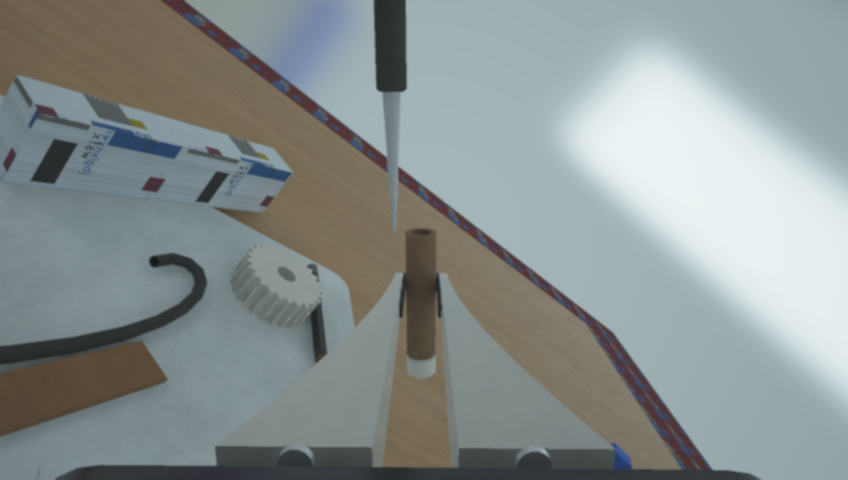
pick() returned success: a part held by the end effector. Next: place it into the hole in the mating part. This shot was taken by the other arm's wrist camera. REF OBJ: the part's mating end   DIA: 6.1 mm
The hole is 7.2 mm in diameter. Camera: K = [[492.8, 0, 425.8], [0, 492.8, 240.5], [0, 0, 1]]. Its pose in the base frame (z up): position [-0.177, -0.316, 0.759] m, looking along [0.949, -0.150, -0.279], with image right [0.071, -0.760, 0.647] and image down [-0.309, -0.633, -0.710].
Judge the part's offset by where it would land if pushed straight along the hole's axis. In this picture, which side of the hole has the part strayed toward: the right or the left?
It has strayed toward the left.
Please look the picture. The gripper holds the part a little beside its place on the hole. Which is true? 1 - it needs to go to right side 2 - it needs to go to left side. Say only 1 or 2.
1
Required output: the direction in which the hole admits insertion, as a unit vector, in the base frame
[0.00, -0.65, -0.76]
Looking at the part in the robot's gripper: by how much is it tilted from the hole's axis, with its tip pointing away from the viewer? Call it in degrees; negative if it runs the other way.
0
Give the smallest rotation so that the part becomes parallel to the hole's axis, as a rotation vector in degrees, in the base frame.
[0, 0, 0]
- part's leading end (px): [394, 231]
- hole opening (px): [420, 232]
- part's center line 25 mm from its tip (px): [392, 160]
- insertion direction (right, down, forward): [0.00, 0.95, 0.31]
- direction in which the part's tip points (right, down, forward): [0.00, 0.95, 0.31]
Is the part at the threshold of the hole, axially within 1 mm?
yes
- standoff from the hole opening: 0.1 mm
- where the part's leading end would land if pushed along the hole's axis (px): [394, 231]
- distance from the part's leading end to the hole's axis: 9.5 mm
